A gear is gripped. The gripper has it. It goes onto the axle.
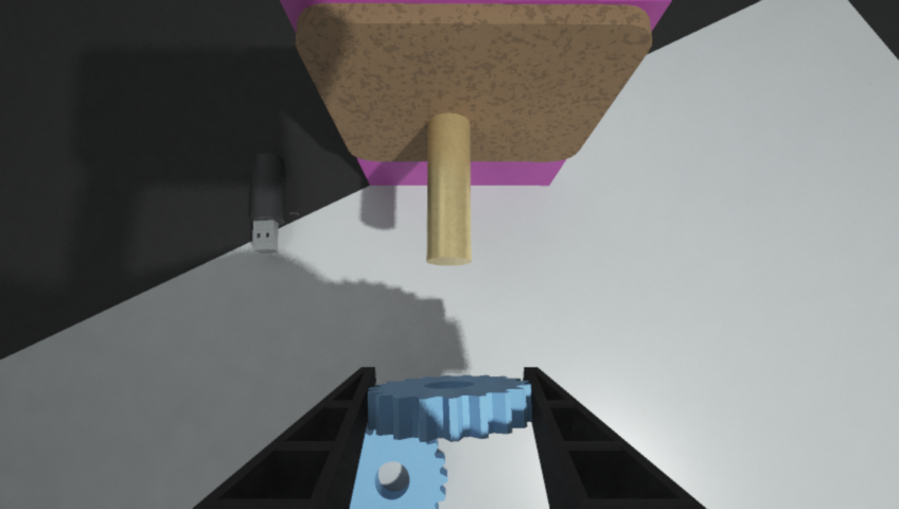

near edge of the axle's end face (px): (449, 257)

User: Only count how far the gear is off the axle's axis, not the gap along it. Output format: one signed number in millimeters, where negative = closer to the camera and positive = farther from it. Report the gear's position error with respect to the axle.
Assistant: -3.1
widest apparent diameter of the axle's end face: 45 px
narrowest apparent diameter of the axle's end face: 9 px

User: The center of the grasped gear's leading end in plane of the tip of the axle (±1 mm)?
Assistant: no
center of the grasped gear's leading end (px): (449, 384)
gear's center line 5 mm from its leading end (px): (449, 406)
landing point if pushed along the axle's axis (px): (448, 259)

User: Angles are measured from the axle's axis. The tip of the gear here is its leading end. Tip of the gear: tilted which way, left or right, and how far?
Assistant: 2° to the left

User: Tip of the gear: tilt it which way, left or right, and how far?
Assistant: 2° to the right

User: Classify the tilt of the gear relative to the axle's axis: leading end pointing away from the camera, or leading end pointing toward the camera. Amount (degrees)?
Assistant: toward, 2 deg

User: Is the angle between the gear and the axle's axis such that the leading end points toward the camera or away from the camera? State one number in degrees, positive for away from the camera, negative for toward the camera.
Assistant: -2
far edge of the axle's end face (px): (449, 265)
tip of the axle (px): (449, 261)
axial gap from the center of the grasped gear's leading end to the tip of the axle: 31.0 mm
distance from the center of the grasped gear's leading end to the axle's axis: 3.1 mm
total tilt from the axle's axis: 3 deg
